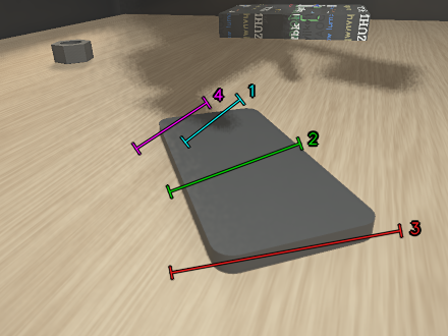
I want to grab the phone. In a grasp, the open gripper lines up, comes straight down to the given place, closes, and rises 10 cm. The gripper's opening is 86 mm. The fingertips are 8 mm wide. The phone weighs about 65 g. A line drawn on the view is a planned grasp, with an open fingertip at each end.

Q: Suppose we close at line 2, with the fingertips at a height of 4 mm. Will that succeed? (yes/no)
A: yes
